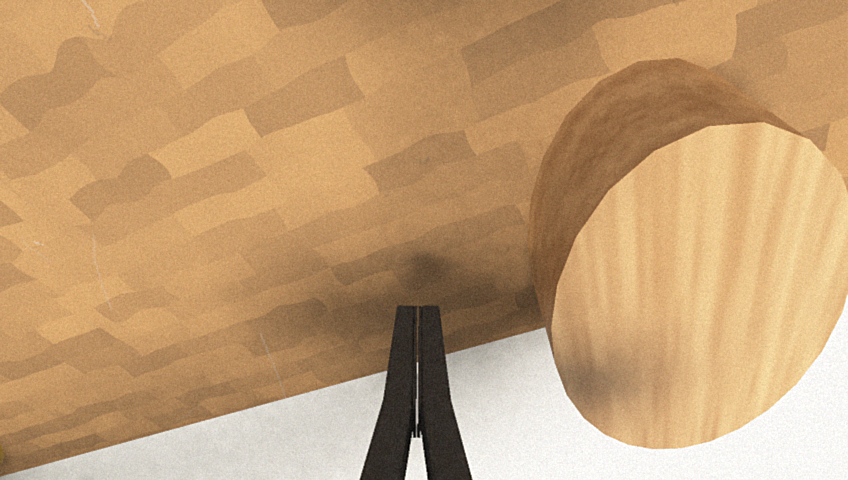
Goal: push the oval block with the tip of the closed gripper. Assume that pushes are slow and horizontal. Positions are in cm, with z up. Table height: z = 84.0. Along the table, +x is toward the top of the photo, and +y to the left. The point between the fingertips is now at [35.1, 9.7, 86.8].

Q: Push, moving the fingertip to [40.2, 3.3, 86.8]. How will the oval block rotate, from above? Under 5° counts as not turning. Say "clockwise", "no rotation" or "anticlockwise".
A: clockwise
